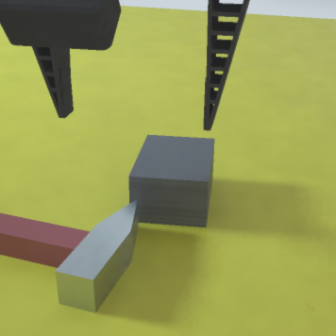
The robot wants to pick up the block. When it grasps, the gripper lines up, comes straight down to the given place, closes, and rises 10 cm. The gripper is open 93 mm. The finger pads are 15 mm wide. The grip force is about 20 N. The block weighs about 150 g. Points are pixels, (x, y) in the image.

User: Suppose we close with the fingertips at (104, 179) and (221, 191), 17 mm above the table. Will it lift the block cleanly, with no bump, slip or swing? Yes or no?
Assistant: Yes
